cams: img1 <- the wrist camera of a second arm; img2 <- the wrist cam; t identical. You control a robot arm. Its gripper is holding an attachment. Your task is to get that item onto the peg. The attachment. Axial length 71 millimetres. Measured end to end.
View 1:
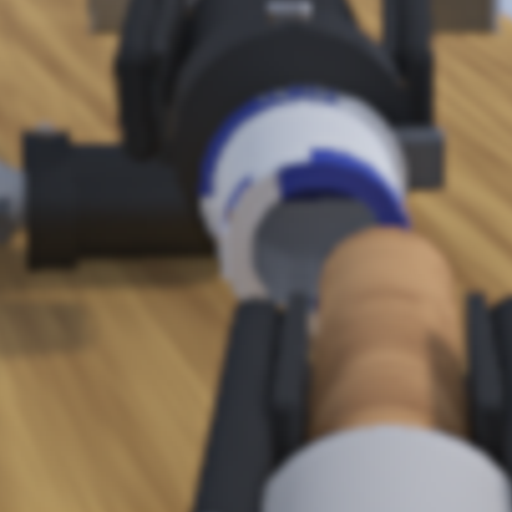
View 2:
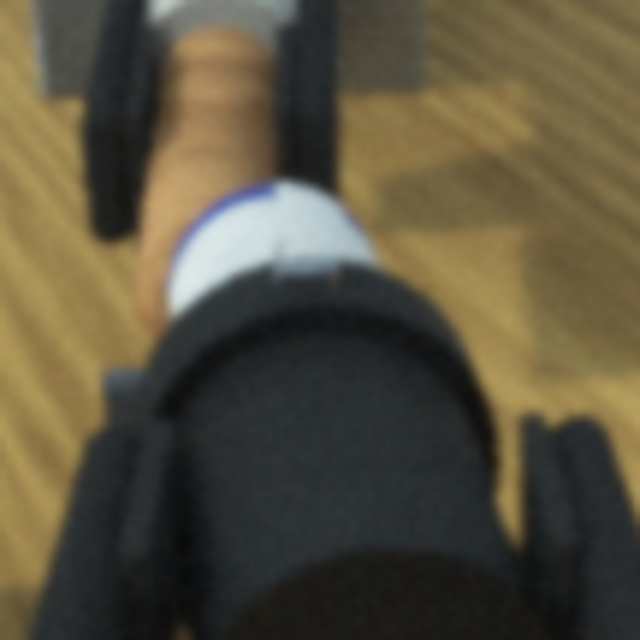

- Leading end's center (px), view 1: [318, 251]
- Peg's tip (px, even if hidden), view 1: [386, 285]
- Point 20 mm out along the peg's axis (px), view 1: [385, 224]
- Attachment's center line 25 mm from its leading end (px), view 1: [299, 163]
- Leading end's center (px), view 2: [274, 284]
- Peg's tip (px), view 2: [202, 309]
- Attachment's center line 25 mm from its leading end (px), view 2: [303, 400]
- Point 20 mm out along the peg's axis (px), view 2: [193, 419]
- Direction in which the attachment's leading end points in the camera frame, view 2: [-0.16, -0.53, 0.84]
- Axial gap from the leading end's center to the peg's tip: 1 mm
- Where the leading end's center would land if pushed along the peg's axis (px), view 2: [274, 277]
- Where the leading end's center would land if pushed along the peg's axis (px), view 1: [317, 255]

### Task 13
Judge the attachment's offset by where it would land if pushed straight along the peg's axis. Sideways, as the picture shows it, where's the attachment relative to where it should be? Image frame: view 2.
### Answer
Too far right

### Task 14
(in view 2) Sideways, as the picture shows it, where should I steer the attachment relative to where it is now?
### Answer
Further left

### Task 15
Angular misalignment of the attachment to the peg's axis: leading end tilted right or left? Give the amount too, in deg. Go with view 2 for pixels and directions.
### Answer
5.8° left

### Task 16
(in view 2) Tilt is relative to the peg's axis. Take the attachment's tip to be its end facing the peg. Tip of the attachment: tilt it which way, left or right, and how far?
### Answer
5.8° to the right

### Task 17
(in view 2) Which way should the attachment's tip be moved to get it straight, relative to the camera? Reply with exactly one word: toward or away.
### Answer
toward

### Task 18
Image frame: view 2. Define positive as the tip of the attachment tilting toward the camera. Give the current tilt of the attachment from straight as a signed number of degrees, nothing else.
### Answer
-5.2

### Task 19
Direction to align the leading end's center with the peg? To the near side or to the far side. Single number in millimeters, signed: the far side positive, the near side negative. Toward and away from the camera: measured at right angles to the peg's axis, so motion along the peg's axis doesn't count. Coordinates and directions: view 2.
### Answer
4

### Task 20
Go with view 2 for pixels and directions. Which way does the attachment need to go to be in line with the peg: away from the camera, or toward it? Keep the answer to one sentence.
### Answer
It needs to go away from the camera.

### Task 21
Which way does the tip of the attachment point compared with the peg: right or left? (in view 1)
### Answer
Right

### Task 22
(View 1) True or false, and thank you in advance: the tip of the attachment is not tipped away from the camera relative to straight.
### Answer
False

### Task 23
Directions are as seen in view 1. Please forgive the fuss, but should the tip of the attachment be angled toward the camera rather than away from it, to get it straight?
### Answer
Yes
